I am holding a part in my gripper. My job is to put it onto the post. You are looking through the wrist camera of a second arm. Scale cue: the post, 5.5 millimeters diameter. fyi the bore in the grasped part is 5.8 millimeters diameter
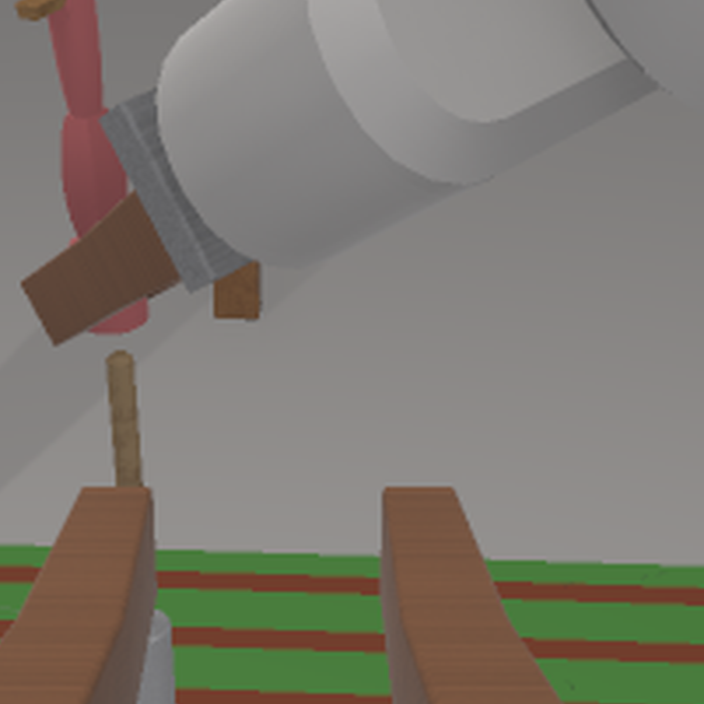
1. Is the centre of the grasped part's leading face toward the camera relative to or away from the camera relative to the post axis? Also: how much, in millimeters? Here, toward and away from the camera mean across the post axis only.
Away, 2.8 mm

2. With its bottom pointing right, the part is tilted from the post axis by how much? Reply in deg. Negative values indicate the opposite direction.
+3.1

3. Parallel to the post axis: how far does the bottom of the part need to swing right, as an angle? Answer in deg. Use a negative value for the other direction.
-3.1

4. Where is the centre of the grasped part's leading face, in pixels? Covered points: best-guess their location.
(114, 318)

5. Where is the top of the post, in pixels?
(119, 354)

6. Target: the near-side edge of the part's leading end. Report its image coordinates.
(116, 335)

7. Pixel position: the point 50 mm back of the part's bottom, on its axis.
(79, 65)

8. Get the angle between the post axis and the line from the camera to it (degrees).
63.4°

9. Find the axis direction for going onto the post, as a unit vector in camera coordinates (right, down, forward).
[0.01, 0.84, 0.53]

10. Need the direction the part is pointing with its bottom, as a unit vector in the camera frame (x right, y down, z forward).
[0.05, 0.81, 0.58]

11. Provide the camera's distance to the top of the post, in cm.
28.8 cm

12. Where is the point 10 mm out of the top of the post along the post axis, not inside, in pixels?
(115, 307)

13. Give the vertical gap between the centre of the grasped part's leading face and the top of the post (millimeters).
6.4 mm

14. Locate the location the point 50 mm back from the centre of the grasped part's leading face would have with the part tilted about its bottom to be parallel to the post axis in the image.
(94, 59)

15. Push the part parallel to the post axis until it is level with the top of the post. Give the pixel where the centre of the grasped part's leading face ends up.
(117, 348)

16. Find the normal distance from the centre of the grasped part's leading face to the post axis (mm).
2.8 mm
